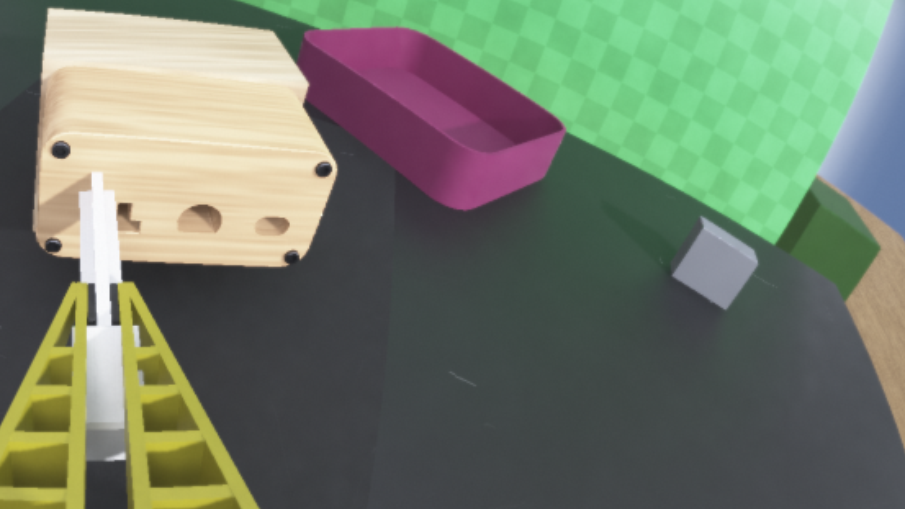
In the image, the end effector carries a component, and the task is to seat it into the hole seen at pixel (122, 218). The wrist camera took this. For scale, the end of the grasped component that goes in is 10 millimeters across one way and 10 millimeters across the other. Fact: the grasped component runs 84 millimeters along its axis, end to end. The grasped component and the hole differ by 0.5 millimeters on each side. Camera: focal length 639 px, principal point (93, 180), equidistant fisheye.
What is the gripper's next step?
Twist the component 5.8 deg clockwise, as seen from its rear end. Shift the component 7.0 mm to the right and 12.5 mm further from the camera. Then guide it straight in.
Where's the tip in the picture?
(96, 186)
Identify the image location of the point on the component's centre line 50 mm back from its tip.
(103, 316)
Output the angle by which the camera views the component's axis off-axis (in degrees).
36.1 deg
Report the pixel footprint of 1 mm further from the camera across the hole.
2.6
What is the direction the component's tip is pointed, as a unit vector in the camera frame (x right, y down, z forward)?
[-0.02, -0.58, 0.81]
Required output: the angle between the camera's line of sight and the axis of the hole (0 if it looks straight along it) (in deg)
39.1 deg
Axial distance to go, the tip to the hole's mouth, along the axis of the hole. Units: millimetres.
0.2 mm
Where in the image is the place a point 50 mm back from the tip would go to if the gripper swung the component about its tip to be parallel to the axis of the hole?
(103, 316)
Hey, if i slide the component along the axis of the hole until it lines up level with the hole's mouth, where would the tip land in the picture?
(96, 186)
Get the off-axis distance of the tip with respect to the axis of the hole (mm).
14.3 mm
